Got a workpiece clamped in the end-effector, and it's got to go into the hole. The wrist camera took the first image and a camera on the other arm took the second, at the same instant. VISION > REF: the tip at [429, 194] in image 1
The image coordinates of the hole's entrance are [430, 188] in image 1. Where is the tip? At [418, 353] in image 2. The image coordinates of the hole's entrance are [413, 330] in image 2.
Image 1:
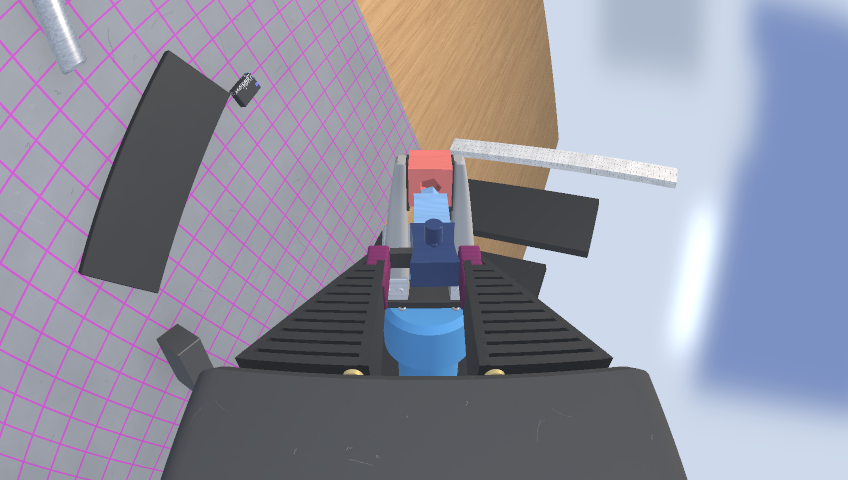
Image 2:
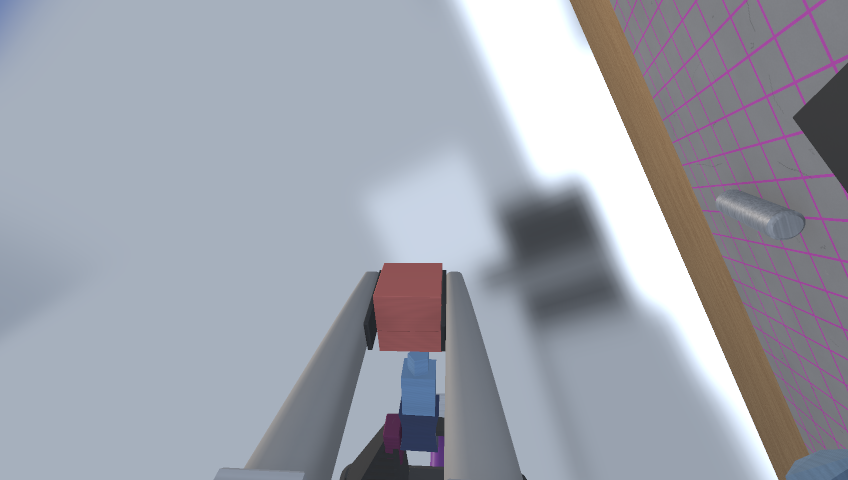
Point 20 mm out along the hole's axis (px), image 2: [415, 368]
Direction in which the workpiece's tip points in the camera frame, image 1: [-0.03, -0.64, 0.77]
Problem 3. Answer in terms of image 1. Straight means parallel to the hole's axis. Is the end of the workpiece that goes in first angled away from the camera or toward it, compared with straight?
toward
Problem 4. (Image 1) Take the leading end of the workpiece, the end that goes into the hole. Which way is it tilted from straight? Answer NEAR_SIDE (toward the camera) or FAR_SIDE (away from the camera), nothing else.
NEAR_SIDE
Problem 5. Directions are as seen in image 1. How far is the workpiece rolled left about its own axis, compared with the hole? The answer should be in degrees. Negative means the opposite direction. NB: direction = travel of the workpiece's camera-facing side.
0
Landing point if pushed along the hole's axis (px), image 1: [429, 175]
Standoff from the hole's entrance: 19.3 mm
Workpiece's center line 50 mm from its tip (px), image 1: [434, 268]
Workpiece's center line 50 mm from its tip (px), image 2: [419, 434]
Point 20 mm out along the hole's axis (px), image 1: [430, 208]
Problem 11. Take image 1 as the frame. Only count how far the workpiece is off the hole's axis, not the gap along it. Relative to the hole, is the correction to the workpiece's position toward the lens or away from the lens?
Away from the lens
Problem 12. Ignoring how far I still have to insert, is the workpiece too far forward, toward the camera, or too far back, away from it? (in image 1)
It's too far forward.
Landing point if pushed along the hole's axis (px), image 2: [416, 318]
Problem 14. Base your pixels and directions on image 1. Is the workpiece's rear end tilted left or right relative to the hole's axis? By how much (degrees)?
Right, 2°
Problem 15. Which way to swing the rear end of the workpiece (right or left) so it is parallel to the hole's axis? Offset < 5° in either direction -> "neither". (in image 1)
neither
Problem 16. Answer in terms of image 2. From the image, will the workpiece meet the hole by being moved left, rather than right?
Yes
